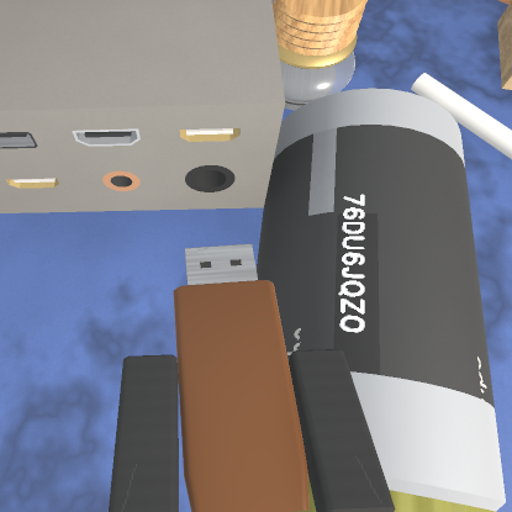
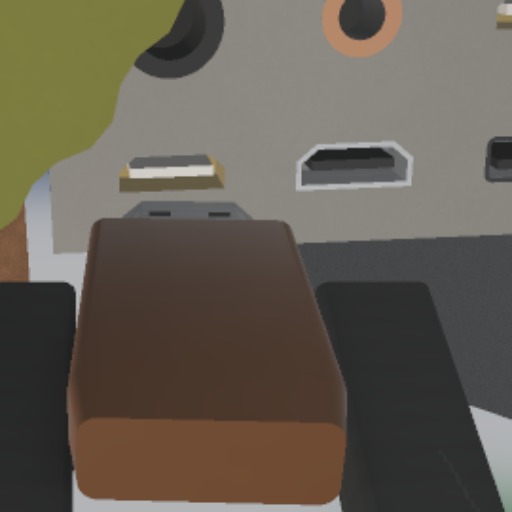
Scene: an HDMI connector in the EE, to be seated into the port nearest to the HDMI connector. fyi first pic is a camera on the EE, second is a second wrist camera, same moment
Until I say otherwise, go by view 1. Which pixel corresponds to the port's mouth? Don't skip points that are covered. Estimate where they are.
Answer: (209, 135)
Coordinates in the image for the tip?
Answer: (218, 250)
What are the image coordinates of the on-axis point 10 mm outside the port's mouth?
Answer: (210, 170)
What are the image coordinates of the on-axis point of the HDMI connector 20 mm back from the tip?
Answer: (229, 343)
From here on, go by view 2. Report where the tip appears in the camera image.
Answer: (187, 220)
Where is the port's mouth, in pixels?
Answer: (172, 173)
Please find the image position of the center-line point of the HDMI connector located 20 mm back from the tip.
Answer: (194, 296)
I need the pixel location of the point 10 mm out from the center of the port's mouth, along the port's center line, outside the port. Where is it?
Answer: (179, 191)
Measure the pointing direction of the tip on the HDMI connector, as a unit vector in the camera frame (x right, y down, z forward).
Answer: [0.04, -0.43, 0.90]
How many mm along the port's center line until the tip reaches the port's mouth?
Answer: 29.4 mm
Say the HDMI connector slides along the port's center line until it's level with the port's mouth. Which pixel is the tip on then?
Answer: (164, 161)
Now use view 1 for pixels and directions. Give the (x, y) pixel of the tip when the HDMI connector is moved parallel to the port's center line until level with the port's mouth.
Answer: (214, 139)
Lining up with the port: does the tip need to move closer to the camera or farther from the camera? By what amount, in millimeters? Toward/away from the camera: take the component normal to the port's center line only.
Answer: 1.7 mm closer
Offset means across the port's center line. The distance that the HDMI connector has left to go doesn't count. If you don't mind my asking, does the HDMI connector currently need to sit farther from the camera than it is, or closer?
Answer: closer
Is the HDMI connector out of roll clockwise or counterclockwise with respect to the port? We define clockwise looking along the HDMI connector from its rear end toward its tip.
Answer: Clockwise
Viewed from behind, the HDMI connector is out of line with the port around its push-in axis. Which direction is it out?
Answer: Clockwise
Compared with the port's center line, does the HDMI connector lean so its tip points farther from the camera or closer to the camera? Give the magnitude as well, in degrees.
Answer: 4° farther
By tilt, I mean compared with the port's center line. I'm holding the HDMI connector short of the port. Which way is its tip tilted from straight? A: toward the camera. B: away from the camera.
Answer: B
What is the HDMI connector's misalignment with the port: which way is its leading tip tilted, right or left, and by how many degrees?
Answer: Left, 4 degrees
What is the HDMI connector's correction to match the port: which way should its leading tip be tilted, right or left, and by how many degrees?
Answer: Right, 4 degrees
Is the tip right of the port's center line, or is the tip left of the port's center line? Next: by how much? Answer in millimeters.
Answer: 1.0 mm right
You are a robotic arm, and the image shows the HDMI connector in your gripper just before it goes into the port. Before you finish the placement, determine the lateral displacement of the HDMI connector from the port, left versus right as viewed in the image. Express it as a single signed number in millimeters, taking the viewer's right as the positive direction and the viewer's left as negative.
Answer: +1.0 mm
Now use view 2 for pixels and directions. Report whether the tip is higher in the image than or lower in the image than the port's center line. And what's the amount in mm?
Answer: 1.6 mm higher
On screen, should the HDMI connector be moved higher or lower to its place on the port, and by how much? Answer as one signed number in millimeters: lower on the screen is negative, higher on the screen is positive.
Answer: -1.6 mm
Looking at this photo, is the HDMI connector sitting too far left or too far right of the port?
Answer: It's sitting too far left.
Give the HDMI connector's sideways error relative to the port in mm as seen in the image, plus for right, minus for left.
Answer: -1.1 mm
